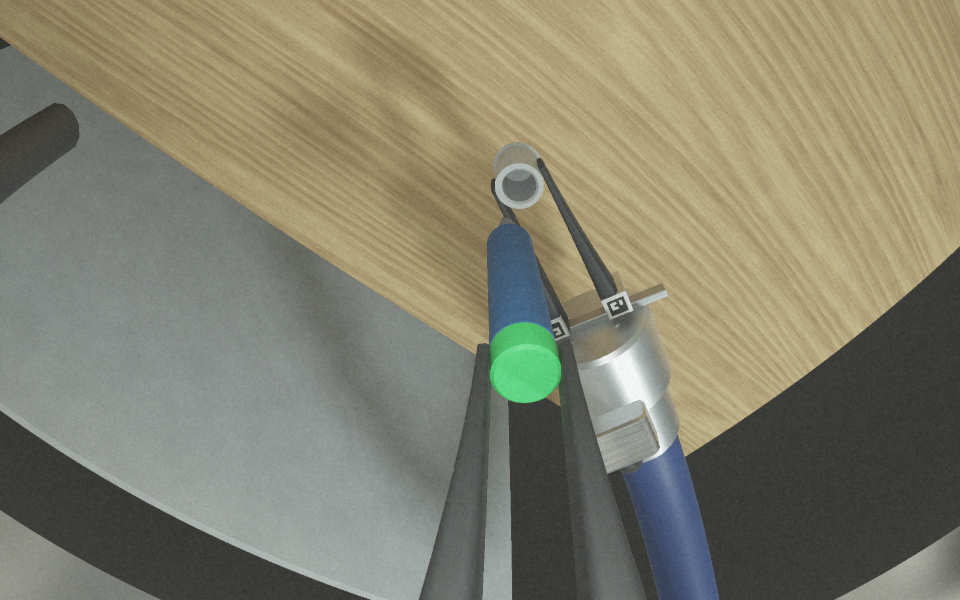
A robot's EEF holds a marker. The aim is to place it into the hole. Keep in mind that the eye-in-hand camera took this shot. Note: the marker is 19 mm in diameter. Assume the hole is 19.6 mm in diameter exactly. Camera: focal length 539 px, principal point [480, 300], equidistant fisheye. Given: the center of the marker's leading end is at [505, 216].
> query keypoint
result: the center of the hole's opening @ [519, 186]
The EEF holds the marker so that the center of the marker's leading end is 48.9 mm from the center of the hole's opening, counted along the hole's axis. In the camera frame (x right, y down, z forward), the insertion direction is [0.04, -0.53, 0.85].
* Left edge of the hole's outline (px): [502, 187]
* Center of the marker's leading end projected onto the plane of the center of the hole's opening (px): [505, 183]
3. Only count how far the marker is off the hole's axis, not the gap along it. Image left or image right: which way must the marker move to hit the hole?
Image right
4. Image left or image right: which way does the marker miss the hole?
Image left
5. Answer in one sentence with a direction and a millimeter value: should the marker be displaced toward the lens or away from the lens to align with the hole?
It should be displaced 2.2 mm away from the lens.
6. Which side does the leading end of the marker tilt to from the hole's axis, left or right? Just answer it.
Left
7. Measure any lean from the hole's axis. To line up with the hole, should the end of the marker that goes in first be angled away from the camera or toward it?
toward
